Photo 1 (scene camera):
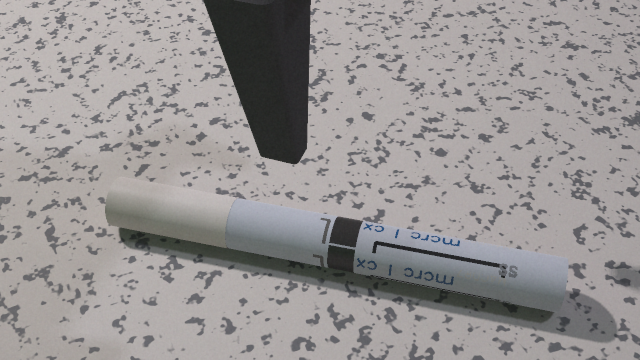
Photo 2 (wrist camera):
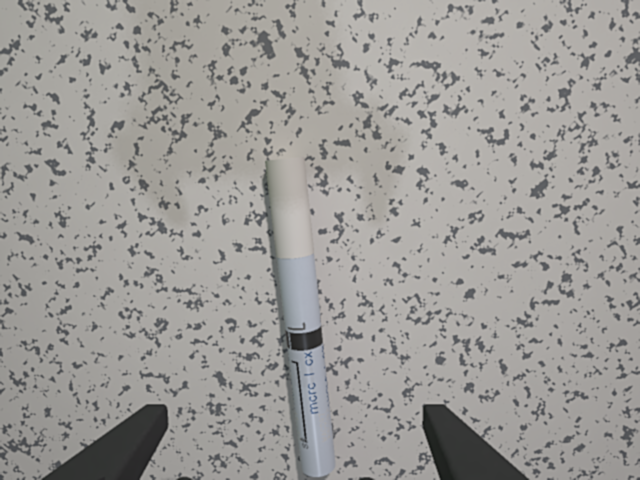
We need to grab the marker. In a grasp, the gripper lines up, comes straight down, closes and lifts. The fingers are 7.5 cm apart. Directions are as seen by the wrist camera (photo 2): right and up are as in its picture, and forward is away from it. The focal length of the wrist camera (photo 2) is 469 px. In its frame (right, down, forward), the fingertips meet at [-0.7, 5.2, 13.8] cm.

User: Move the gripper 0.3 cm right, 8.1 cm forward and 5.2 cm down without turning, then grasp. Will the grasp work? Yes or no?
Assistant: Yes

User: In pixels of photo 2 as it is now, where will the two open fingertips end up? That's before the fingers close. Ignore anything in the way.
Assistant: [229, 461] and [389, 461]
